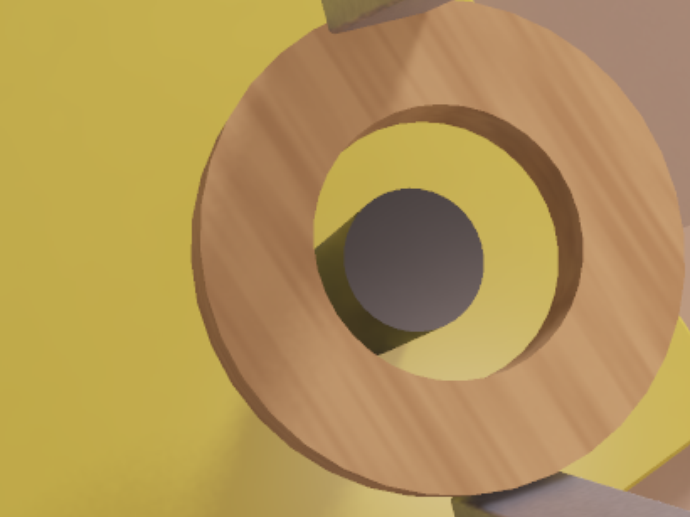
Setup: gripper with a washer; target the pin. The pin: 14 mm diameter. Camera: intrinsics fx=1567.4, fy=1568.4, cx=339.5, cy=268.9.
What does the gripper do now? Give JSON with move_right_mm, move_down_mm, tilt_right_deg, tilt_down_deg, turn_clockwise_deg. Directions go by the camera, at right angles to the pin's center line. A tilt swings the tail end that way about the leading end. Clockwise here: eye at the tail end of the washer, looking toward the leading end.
{"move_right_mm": -1.1, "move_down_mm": 0.3, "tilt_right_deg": 0, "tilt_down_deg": 0, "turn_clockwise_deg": 0}
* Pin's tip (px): (414, 259)
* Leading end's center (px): (431, 253)
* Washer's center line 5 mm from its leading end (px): (446, 243)
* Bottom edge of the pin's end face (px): (415, 331)
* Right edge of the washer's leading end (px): (655, 262)
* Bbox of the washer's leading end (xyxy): [191, 22, 656, 496]
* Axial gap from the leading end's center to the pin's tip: 2 mm
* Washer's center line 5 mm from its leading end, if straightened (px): (446, 243)
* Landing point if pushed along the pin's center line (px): (425, 256)
